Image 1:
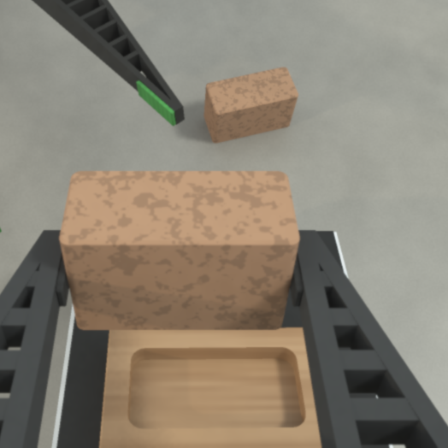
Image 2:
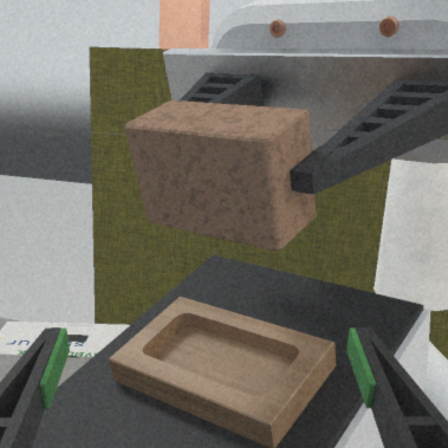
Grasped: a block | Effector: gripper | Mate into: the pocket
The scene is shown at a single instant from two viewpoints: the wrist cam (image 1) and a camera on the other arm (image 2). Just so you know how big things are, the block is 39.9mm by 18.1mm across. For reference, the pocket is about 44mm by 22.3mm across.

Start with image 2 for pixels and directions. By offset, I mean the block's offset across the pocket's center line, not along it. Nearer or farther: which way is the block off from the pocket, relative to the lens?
Nearer

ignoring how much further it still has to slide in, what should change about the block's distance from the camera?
make it farther

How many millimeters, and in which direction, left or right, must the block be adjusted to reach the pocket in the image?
8.9 mm, left
